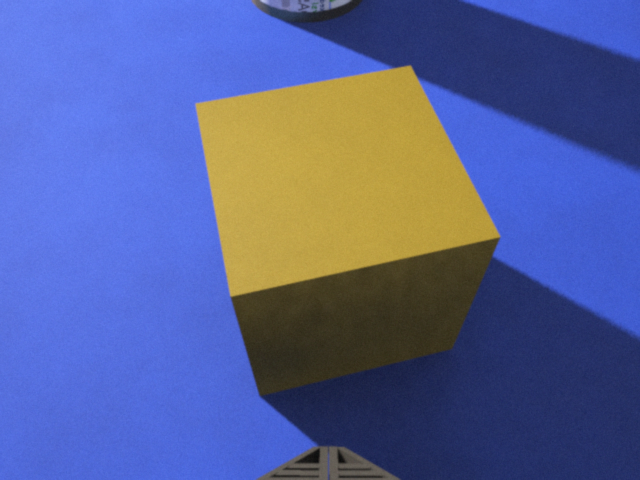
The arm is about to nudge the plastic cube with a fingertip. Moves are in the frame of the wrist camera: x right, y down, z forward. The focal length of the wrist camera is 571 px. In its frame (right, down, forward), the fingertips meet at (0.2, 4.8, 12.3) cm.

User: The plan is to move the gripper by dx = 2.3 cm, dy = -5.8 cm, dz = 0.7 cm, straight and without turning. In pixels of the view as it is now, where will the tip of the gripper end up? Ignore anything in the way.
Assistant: (428, 196)

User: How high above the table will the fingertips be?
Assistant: 4.4 cm

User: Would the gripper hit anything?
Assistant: Yes.
